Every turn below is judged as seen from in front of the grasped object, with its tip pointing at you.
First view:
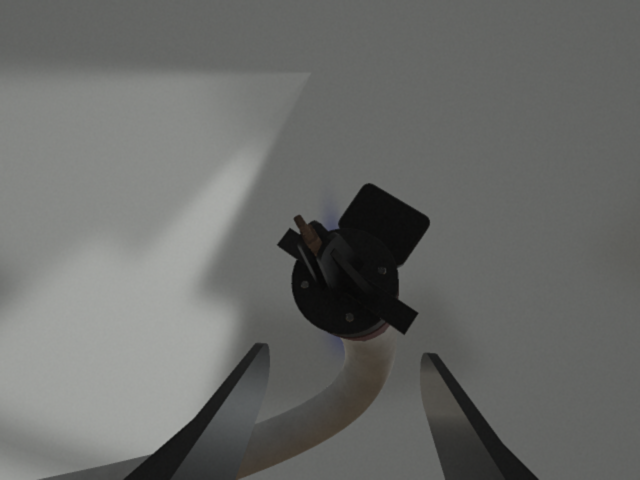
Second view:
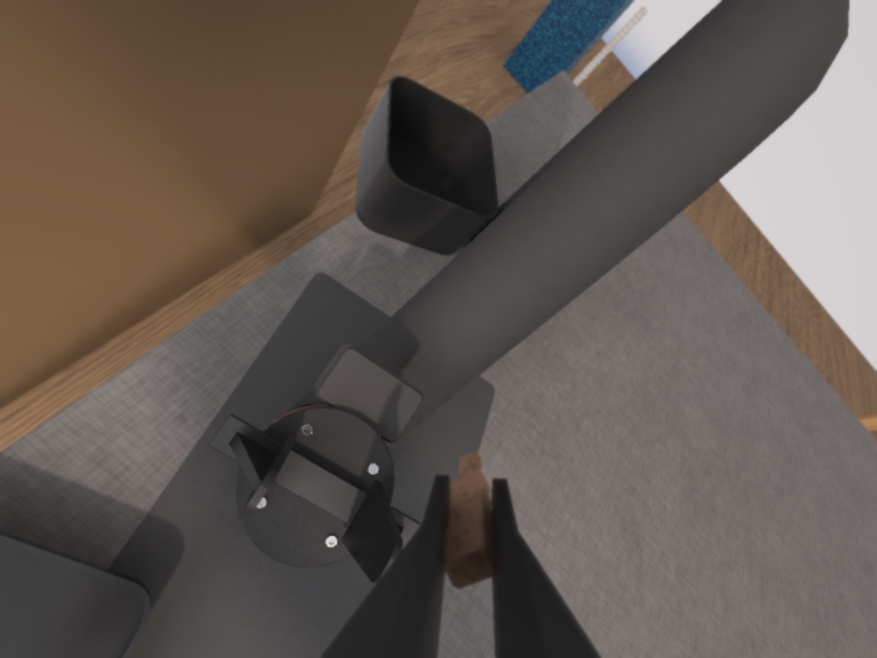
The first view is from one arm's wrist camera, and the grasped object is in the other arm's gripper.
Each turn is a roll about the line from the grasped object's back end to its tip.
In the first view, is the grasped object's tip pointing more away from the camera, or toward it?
Toward

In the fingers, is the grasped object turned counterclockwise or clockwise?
Clockwise

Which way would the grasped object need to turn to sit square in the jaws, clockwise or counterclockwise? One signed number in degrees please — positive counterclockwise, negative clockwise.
27
